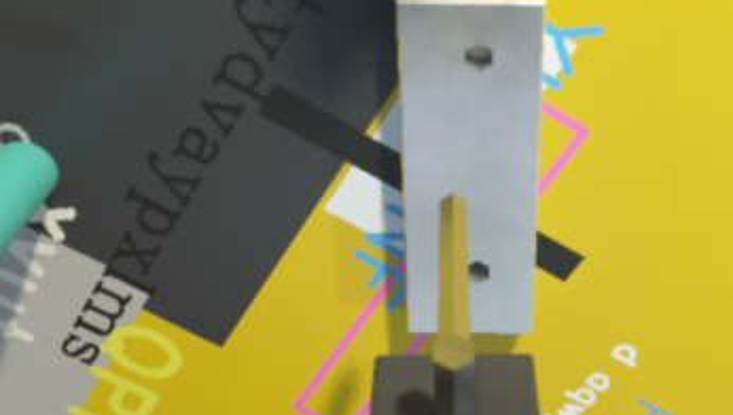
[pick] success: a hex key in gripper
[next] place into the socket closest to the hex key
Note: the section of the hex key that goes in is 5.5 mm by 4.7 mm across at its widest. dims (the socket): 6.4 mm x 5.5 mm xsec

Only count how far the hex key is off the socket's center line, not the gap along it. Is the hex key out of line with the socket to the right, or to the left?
left
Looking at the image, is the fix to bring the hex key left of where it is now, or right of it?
The fix is to bring it right.
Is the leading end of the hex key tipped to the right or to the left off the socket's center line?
left
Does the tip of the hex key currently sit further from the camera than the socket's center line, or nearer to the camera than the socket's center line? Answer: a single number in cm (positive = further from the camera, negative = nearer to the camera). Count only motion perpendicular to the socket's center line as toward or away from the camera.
+1.7
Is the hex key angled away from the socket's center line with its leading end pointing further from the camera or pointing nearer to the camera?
nearer
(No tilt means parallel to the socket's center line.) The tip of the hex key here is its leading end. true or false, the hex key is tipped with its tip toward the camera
true
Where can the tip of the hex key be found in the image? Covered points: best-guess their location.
(452, 204)
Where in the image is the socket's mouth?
(478, 57)
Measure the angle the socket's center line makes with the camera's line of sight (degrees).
22°
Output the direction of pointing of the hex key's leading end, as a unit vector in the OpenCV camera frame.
[-0.01, -0.50, 0.87]
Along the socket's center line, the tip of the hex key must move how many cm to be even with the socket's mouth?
2.8 cm
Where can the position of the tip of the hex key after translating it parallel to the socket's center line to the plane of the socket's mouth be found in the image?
(456, 132)
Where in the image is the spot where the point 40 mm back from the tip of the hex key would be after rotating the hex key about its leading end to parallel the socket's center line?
(445, 366)
